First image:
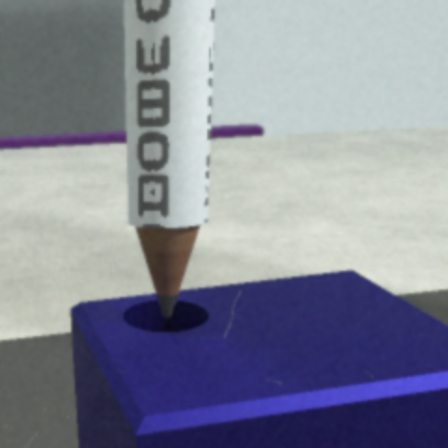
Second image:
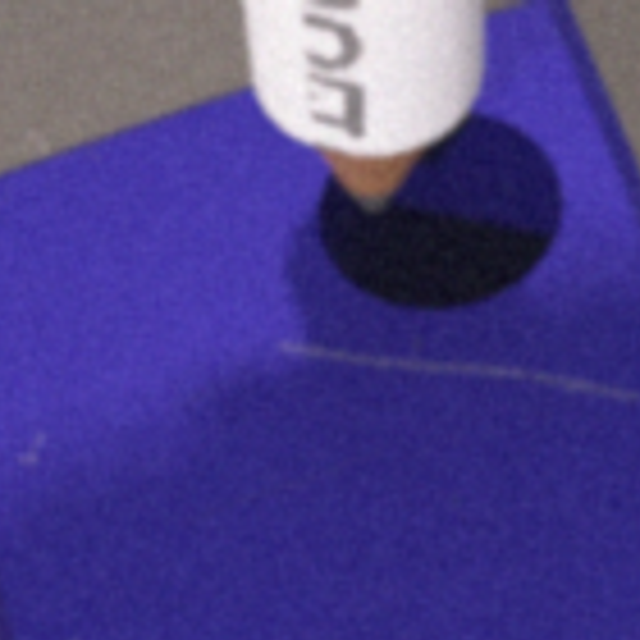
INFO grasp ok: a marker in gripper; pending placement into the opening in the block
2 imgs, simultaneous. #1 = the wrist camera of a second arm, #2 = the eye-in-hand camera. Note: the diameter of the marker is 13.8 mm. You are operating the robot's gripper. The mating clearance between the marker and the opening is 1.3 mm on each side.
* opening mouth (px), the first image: [165, 315]
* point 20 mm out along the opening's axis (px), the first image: [167, 207]
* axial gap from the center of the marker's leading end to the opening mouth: 1.6 mm
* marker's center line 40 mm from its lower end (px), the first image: [168, 67]
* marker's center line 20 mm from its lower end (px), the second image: [365, 34]
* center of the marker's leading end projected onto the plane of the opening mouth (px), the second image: [377, 213]
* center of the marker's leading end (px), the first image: [167, 315]
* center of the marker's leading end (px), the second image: [373, 202]
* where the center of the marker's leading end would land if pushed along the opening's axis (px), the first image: [166, 323]

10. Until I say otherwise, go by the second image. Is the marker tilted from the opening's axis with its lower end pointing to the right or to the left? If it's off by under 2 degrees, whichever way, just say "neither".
left

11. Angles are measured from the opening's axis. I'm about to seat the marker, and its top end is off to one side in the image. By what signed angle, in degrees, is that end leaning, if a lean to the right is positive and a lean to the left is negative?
7°
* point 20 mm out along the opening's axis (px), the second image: [396, 45]
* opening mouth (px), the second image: [439, 207]

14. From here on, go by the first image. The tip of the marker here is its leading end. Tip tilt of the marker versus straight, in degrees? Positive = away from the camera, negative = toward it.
-7°
